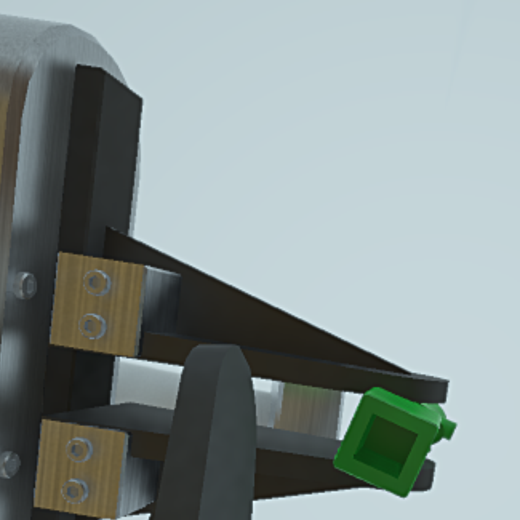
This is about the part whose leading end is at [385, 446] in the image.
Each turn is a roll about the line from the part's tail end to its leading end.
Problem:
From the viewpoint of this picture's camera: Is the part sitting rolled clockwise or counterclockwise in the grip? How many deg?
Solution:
16° clockwise

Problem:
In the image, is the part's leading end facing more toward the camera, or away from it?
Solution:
toward
